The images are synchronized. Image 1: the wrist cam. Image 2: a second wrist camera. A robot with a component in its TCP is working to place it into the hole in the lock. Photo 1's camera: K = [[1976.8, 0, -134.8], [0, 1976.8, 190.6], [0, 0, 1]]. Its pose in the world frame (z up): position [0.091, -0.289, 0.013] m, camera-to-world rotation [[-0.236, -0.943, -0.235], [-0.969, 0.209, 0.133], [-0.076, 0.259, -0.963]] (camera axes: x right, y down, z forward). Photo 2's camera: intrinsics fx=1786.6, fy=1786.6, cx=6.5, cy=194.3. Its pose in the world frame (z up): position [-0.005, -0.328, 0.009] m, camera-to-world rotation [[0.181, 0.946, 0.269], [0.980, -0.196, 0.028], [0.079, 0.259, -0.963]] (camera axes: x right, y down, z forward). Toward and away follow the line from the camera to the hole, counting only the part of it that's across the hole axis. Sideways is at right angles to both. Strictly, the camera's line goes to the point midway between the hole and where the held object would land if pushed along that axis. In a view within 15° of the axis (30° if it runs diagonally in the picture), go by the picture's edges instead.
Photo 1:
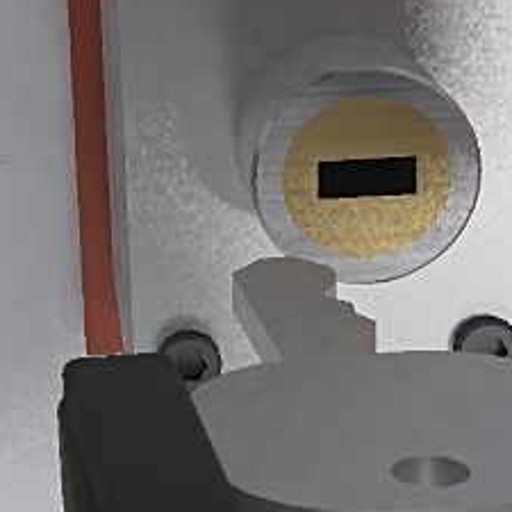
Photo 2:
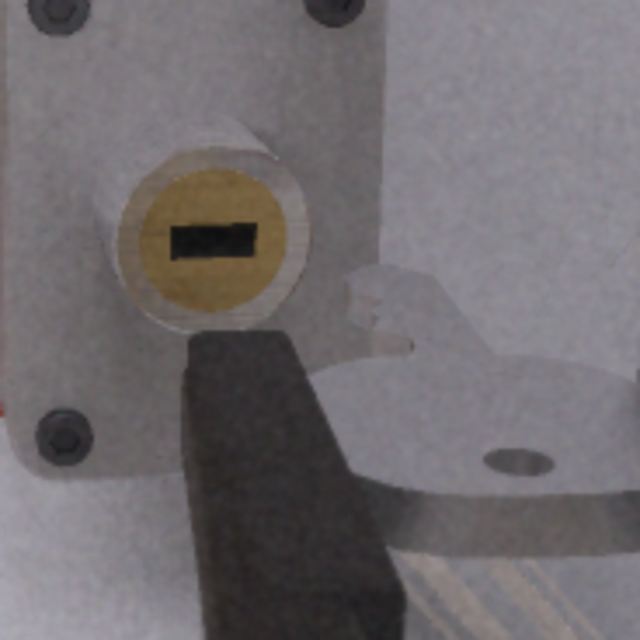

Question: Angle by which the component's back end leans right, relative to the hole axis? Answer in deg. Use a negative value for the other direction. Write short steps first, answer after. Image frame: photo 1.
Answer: Tip at (275, 275)
30 mm back along its center line: (383, 435)
If it were straight, that would be at (341, 436)
The difference has a component of 37.2 px right
At about 18.0 px/mm, that's 37.2 / 18.0 = 2.1 mm
Its back end leans asin(2.1 / 30) = 4° that way, so its tip points left
=> 4
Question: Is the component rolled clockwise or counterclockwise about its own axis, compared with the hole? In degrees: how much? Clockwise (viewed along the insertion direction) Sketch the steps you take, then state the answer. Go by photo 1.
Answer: Across its tip, its midline runs from (260, 277) to (291, 274)
Matched to the hole, that would run from (260, 277) to (291, 274)
So it's rolled about 0°
=> 0 degrees
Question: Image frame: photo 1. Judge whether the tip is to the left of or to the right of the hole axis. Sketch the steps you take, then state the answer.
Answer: Tip at (275, 275), hole at (366, 177)
Gap along the axis ≈ 18.7 mm
Pushed straight in, it lands at (247, 205)
Its miss has a component of 118.6 px left
Scale that way ≈ 12.78 px/mm
Offset = 118.6 / 12.78 = 9.3 mm
=> left
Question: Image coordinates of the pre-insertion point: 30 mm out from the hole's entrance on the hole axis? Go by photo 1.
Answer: (444, 294)
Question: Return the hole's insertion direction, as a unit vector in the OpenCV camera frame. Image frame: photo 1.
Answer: [0.08, -0.26, 0.96]
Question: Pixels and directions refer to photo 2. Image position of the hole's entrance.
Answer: (213, 241)
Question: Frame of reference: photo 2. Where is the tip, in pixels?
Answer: (377, 281)
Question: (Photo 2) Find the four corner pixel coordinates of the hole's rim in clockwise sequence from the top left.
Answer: (170, 225), (256, 222), (256, 256), (170, 260)
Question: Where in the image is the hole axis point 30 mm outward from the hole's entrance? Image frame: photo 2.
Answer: (292, 358)
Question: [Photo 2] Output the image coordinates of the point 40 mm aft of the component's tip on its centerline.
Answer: (519, 495)
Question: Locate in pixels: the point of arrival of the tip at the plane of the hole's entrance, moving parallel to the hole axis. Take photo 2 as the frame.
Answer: (318, 217)
